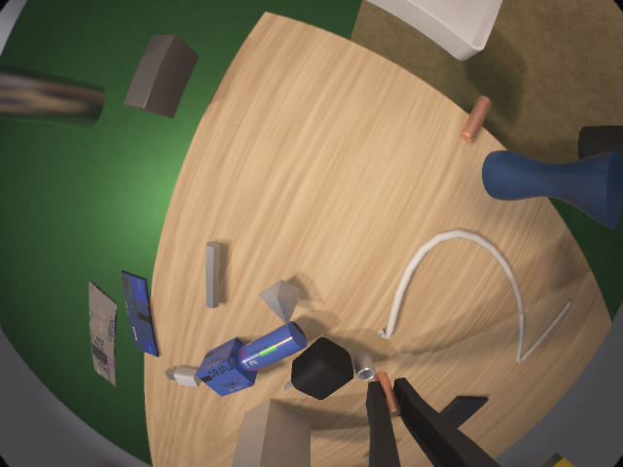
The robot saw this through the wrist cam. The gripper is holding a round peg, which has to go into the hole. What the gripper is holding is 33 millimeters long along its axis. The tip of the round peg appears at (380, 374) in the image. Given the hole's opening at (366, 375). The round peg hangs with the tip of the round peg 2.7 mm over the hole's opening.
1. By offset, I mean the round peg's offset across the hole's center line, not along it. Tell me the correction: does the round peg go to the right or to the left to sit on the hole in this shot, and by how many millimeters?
To the left, 8.6 millimeters
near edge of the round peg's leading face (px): (379, 371)
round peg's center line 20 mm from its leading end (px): (387, 397)
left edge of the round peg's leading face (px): (374, 376)
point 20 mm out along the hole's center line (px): (372, 398)
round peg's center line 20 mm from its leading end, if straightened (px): (387, 397)
